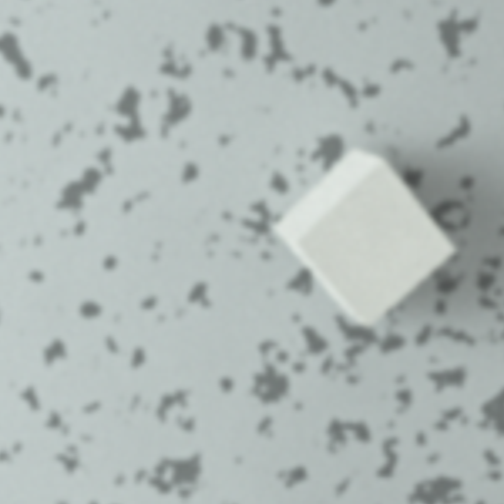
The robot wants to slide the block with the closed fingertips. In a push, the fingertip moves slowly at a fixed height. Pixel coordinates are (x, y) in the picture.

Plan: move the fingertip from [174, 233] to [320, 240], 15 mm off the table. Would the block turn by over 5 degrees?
No.
